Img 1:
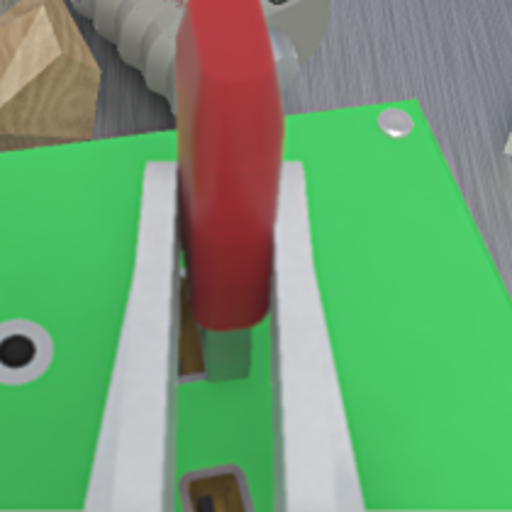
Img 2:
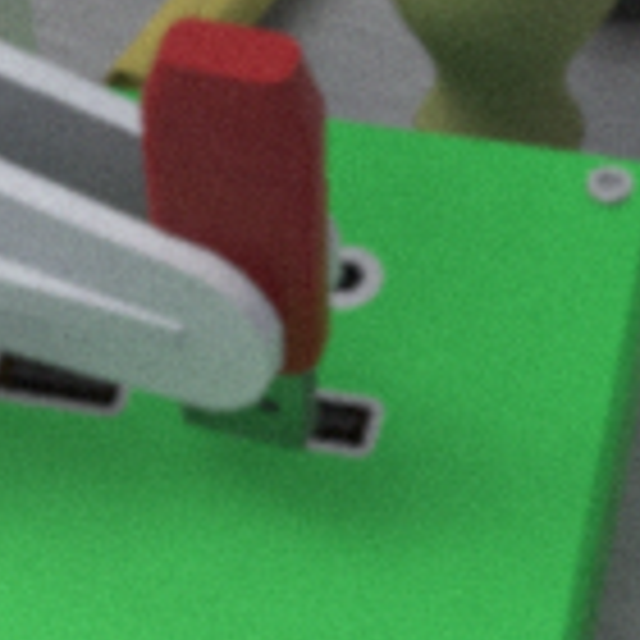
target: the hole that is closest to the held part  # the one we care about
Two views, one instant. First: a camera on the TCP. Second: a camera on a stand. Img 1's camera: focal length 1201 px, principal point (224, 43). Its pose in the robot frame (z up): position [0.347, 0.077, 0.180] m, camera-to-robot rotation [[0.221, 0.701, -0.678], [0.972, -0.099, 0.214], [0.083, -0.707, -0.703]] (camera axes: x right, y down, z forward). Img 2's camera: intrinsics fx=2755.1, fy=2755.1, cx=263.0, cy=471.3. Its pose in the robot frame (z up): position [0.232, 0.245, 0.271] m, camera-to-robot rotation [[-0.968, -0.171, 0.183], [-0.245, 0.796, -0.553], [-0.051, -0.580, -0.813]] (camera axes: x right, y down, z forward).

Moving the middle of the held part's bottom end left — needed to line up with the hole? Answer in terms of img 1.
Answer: Yes

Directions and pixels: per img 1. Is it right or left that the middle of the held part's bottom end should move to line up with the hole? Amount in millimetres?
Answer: Left, 5.1 mm

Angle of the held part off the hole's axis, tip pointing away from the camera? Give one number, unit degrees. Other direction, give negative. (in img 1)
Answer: 1

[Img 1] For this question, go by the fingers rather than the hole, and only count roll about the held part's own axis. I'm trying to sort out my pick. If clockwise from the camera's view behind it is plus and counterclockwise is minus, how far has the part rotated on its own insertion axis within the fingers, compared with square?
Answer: -9°

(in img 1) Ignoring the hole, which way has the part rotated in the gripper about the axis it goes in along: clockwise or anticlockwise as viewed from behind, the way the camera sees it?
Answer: anticlockwise

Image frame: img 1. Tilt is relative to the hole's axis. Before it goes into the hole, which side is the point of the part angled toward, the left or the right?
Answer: It's angled toward the right.

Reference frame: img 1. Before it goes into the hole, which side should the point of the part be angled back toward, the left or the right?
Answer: It should be angled back toward the left.

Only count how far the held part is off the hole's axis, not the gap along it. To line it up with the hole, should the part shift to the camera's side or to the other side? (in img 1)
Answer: the other side

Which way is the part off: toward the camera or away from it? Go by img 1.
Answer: Toward the camera, 2.4 mm.
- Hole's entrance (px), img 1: (173, 325)
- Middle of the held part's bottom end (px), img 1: (220, 331)
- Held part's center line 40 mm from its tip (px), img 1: (228, 78)
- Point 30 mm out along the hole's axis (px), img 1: (191, 151)
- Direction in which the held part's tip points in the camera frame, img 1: [-0.02, 0.70, 0.71]
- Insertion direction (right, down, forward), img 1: [-0.08, 0.71, 0.70]
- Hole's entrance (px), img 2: (303, 417)
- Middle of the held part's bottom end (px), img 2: (250, 421)
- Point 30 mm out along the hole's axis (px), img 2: (289, 207)
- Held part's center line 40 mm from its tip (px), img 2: (232, 103)
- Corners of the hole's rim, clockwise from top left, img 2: (244, 385), (375, 406), (363, 449), (231, 428)
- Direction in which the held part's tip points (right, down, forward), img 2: [0.03, 0.63, 0.78]
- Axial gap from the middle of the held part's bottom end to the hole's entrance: 3.7 mm
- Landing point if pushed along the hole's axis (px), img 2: (252, 445)
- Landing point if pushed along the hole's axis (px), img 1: (217, 349)

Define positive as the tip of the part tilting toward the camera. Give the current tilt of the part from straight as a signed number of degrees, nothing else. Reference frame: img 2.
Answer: 3

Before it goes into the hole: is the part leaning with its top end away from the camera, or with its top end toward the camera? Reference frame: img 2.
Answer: away

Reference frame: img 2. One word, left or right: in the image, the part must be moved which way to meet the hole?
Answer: right
